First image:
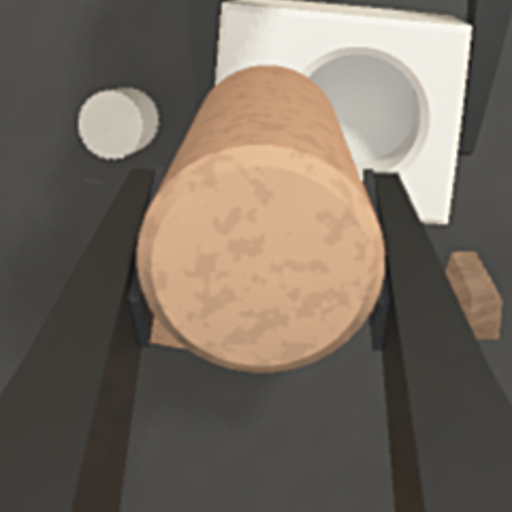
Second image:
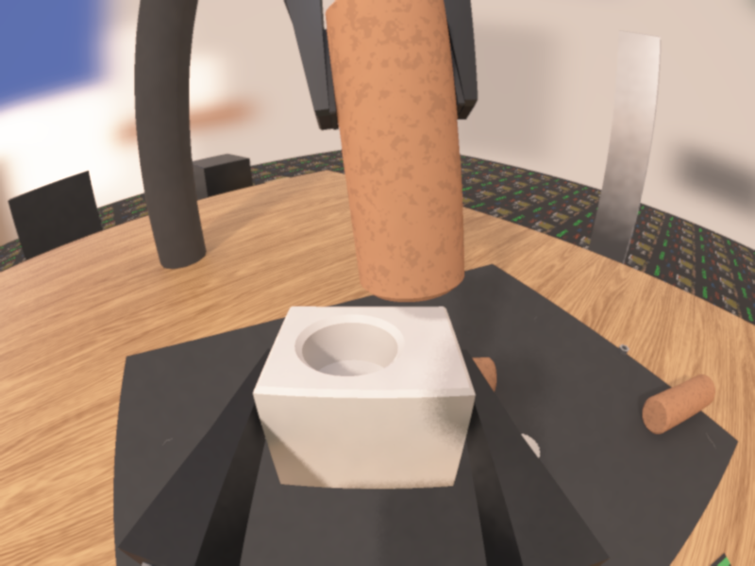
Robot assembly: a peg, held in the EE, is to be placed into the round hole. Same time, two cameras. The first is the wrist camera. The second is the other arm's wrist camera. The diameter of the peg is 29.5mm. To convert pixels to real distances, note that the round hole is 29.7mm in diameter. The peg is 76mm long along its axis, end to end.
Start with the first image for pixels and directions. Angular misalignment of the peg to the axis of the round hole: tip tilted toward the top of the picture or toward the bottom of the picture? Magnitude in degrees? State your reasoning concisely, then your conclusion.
Tip at (267, 133)
50 mm back along its center line: (263, 204)
If it were straight, that would be at (226, 201)
The difference has a component of 2.4 px toward the bottom of the picture
At about 6.44 px/mm, that's 2.4 / 6.44 = 0.4 mm
Its back end leans asin(0.4 / 50) = 0° that way
So: 0 degrees
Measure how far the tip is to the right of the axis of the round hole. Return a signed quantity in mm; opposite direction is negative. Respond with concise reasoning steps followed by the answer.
Tip at (267, 133), round hole at (357, 118)
Gap along the axis ≈ 19.8 mm
Pushed straight in, it lands at (277, 116)
Its miss has a component of 79.7 px left
Scale that way ≈ 4.32 px/mm
Offset = 79.7 / 4.32 = 18.4 mm
So: -18.4
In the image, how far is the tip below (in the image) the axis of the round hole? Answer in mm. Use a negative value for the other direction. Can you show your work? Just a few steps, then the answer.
Tip at (267, 133), round hole at (357, 118)
Gap along the axis ≈ 19.8 mm
Pushed straight in, it lands at (277, 116)
Its miss has a component of 1.7 px toward the top of the picture
Scale that way ≈ 4.24 px/mm
Offset = 1.7 / 4.24 = 0.4 mm
So: -0.4
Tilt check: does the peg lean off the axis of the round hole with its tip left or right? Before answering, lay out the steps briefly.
Tip at (267, 133)
50 mm back along its center line: (263, 204)
If it were straight, that would be at (226, 201)
The difference has a component of 36.8 px right
At about 6.71 px/mm, that's 36.8 / 6.71 = 5.5 mm
Its back end leans asin(5.5 / 50) = 6° that way, so its tip points left
So: left
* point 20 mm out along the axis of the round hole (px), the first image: (356, 137)
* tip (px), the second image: (412, 280)
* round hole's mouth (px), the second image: (349, 341)
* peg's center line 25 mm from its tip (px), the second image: (405, 193)
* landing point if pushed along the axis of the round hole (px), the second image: (409, 339)
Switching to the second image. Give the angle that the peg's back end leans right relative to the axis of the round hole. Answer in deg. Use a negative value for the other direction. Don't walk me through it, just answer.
-6
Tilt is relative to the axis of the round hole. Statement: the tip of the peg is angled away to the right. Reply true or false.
true
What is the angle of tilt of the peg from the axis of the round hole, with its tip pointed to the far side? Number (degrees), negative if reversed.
0
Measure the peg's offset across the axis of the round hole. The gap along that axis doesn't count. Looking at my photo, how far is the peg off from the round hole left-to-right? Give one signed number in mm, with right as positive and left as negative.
+18.4 mm
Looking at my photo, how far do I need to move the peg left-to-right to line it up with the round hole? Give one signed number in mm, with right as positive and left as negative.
-18.4 mm
